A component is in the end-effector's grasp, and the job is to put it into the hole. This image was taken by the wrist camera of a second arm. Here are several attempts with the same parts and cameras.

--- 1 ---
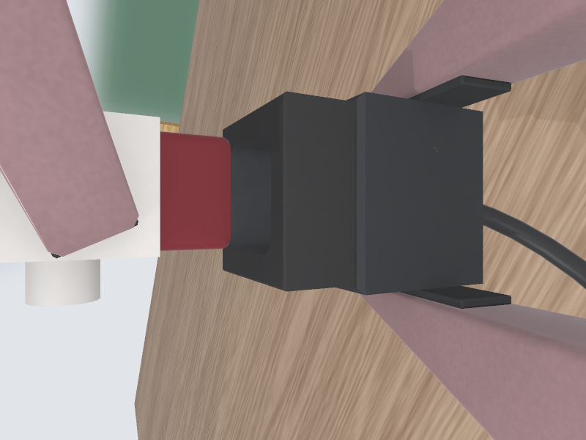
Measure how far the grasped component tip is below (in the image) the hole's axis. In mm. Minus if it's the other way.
0.0

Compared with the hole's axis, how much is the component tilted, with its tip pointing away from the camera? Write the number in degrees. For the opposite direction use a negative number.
0

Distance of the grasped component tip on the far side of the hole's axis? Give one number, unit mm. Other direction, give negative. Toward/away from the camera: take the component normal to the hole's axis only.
0.0

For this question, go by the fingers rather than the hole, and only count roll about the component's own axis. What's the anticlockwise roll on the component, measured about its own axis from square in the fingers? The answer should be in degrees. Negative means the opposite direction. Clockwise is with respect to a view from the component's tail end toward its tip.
0

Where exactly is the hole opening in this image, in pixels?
[247, 196]

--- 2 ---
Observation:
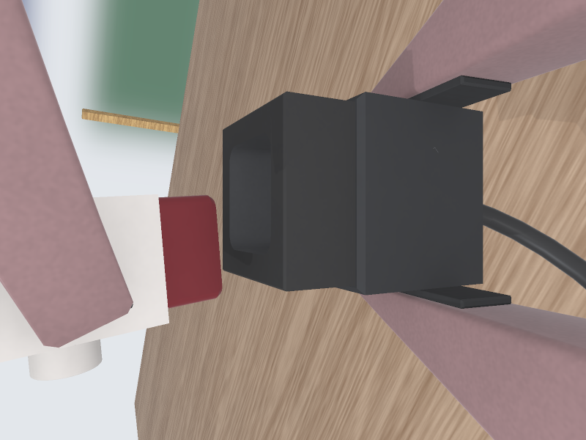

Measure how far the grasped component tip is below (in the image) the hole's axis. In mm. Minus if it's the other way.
9.4

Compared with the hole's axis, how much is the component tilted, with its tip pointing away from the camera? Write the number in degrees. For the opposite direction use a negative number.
9

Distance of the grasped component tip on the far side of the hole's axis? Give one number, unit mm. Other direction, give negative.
6.2

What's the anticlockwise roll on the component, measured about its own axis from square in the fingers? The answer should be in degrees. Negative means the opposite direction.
0

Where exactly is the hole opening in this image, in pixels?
[247, 196]

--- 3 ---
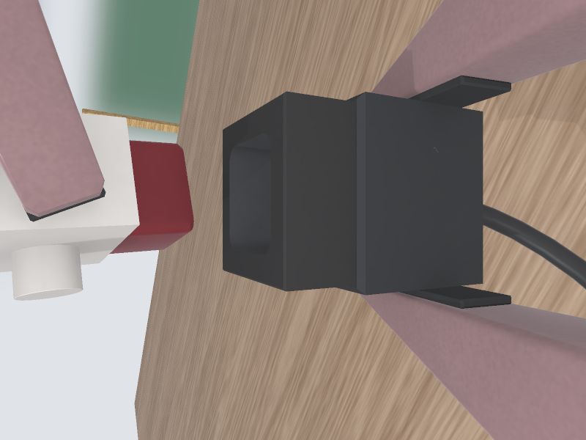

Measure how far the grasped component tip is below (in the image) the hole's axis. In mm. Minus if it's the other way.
0.9

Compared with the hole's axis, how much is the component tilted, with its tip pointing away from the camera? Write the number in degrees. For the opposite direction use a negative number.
9

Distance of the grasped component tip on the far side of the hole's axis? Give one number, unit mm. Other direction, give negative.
17.0

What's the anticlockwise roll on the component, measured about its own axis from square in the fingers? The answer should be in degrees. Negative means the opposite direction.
0

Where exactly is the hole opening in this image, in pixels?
[247, 196]

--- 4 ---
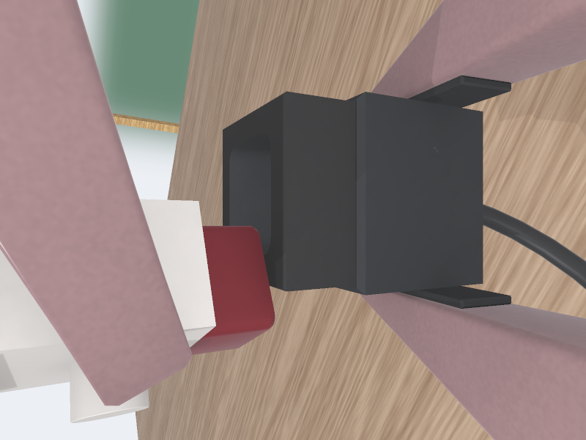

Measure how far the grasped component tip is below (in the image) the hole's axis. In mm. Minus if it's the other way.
17.5

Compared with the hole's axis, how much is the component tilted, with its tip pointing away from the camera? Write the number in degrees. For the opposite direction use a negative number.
2

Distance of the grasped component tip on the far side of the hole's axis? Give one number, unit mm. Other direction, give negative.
-0.5

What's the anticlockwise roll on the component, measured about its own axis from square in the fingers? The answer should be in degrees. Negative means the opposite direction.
26

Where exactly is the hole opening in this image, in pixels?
[247, 196]
